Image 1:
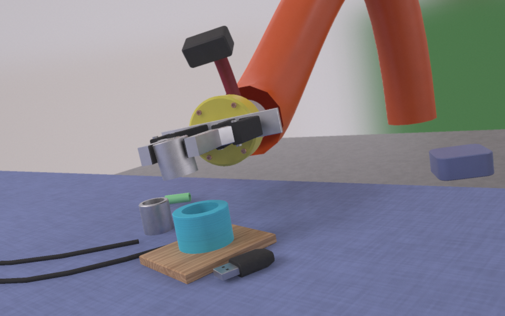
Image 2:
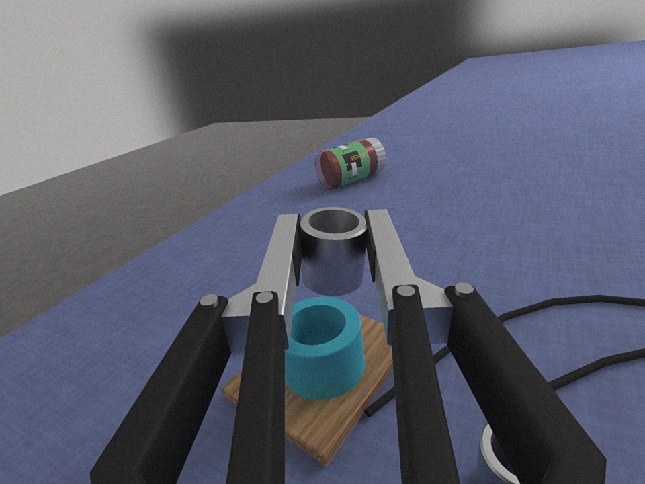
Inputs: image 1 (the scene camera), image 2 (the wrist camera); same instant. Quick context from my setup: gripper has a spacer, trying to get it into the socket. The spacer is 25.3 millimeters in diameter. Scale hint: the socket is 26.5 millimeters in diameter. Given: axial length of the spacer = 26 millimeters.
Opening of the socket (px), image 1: (200, 208)
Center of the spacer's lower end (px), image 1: (180, 175)
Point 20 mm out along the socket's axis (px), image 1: (195, 180)
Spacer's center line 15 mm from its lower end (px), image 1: (174, 154)
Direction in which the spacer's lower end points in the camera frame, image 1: [0.28, 0.96, 0.09]
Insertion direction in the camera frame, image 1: [0.16, 0.97, 0.18]
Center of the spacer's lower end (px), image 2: (332, 276)
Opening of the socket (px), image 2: (316, 323)
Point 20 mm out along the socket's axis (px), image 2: (309, 287)
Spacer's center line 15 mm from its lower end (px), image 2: (333, 245)
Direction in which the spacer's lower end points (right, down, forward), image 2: [-0.01, 0.86, 0.52]
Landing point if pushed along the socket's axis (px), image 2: (338, 322)
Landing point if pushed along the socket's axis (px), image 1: (187, 208)
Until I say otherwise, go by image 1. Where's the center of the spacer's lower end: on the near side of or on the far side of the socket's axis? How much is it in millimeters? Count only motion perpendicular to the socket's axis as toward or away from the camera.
4.8 mm to the far side
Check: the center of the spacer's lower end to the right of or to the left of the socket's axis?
Left
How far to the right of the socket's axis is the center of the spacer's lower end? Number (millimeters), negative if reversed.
-8.9
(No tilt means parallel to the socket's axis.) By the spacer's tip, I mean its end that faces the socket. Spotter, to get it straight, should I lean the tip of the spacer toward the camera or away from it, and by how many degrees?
Away from the camera, 6°
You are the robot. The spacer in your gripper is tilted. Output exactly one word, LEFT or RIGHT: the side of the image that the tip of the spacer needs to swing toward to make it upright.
LEFT
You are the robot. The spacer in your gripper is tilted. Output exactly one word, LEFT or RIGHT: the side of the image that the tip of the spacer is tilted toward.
RIGHT
